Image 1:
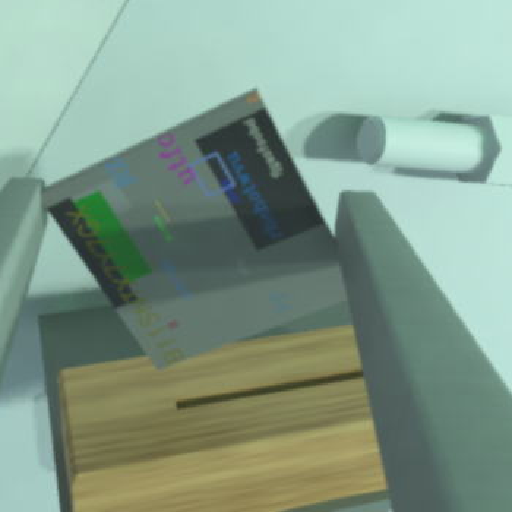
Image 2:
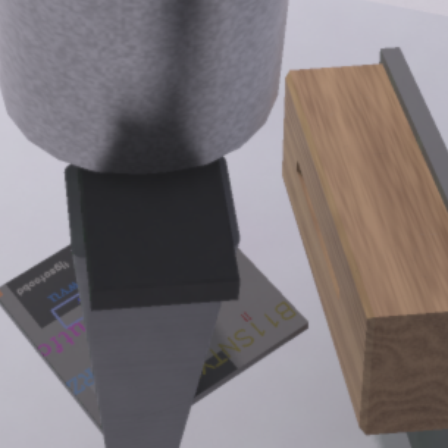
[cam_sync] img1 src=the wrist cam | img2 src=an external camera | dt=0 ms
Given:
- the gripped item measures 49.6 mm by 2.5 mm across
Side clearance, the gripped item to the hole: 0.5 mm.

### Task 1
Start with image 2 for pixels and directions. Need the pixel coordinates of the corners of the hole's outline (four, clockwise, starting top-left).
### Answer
(297, 159), (339, 289), (338, 301), (296, 170)

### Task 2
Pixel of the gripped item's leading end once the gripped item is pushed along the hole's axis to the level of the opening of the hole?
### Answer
(323, 245)

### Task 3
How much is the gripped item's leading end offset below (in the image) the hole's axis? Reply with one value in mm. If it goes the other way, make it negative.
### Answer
4.4

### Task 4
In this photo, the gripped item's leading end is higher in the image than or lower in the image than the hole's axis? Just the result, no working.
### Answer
lower

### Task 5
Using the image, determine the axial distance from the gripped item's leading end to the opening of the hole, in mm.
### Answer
19.3 mm

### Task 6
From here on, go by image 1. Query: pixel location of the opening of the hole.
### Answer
(278, 386)

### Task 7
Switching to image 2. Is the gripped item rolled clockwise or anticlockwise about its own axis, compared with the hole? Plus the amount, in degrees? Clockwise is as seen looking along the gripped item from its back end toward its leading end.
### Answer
clockwise, 16°

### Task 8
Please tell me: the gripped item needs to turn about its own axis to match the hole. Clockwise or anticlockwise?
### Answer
anticlockwise

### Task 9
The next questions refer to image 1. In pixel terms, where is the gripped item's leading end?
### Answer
(255, 330)

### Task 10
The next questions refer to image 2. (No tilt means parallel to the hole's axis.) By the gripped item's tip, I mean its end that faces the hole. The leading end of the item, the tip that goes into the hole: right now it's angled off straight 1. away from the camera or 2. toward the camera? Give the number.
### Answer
1

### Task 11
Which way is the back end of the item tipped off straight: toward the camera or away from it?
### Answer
The back end is tipped toward the camera.

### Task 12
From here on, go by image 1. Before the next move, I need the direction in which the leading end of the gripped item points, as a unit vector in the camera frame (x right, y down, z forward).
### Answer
[0.47, 0.80, 0.37]

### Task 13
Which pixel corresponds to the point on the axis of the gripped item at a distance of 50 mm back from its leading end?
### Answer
(146, 149)

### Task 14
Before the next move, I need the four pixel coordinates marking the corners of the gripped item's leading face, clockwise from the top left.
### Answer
(158, 363), (360, 287), (362, 294), (157, 371)

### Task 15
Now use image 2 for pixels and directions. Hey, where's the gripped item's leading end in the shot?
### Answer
(239, 251)

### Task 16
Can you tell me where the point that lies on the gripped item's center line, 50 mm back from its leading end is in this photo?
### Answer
(58, 366)

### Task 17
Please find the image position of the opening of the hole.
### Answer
(316, 226)

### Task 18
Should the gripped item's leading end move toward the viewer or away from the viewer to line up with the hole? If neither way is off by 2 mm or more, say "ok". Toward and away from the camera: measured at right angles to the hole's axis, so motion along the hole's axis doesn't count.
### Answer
away

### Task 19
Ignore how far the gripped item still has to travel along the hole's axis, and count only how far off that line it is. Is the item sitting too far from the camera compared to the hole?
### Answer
No

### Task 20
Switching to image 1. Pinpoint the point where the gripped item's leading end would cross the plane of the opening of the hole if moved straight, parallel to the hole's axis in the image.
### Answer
(249, 391)

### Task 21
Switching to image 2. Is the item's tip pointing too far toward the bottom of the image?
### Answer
No

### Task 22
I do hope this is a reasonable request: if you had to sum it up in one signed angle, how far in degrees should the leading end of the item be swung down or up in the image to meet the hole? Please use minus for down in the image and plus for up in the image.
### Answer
-26°

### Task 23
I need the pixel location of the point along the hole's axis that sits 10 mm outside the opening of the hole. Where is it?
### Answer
(274, 229)
